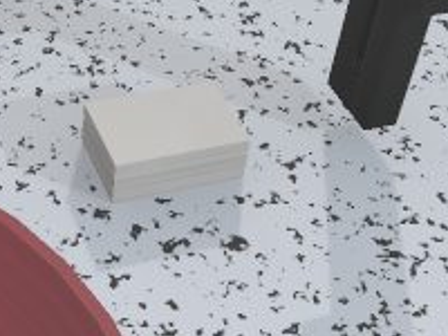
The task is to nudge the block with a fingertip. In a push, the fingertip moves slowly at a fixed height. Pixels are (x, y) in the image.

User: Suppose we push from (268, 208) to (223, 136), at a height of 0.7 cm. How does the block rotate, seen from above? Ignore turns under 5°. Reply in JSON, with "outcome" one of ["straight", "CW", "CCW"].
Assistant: {"outcome": "CCW"}
